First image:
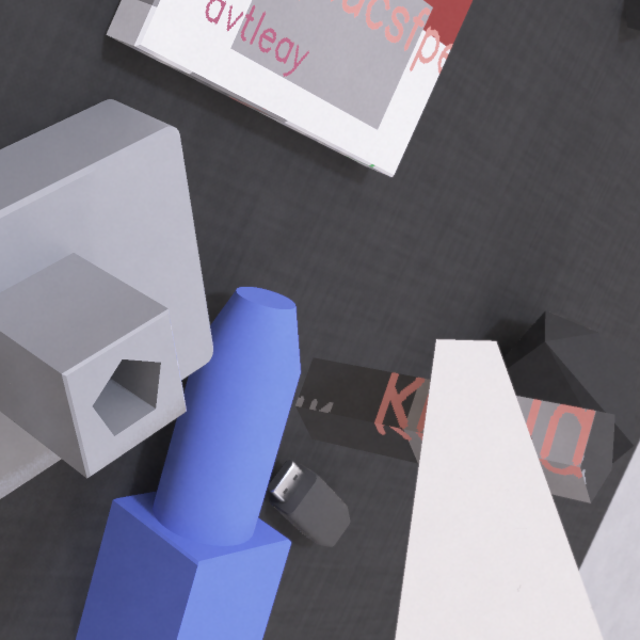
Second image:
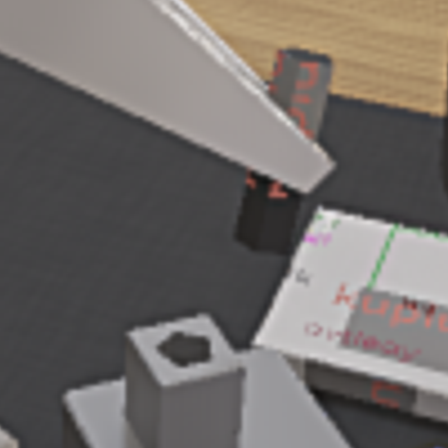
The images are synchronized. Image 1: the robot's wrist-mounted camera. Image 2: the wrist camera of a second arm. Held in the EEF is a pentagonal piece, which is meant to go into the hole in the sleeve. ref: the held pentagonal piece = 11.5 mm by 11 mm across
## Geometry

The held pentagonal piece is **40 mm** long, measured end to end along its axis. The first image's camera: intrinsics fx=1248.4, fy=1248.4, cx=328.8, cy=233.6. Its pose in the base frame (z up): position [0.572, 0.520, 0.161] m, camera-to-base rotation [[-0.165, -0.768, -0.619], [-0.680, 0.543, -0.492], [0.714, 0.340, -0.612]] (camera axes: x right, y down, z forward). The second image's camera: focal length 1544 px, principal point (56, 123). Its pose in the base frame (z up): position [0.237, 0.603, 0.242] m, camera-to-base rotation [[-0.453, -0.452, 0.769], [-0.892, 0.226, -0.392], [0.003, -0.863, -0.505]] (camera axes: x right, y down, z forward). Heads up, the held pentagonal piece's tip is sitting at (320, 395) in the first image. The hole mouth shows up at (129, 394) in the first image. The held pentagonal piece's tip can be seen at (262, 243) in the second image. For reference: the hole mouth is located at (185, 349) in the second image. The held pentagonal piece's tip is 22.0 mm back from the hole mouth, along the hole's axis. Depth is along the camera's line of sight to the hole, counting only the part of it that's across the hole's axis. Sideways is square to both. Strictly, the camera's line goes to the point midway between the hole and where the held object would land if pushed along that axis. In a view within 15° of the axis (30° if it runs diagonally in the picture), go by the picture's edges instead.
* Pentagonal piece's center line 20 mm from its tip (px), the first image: (449, 422)
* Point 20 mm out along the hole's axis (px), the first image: (223, 458)
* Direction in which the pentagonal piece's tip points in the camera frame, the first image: [-0.84, -0.10, 0.53]
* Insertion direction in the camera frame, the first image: [-0.71, -0.34, 0.61]
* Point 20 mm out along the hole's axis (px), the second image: (190, 270)
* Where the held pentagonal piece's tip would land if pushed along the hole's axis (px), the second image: (254, 330)
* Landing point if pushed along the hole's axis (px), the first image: (214, 333)

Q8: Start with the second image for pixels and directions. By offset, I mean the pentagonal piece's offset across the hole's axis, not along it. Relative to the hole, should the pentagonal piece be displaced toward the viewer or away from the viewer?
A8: Toward the viewer

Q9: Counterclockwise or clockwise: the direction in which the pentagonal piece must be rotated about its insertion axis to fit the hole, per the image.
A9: counterclockwise

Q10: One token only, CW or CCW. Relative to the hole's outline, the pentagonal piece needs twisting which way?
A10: CCW

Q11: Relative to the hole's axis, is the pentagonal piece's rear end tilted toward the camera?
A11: No

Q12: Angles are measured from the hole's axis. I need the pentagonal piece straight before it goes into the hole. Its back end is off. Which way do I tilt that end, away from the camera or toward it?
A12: Toward the camera.

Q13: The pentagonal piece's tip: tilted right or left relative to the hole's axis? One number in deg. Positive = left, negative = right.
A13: +8

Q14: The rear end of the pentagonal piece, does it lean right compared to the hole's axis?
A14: Yes

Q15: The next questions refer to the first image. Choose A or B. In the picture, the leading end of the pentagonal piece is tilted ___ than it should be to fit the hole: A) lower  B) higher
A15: A

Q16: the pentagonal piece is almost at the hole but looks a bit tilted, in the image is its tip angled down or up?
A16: its tip is angled down.
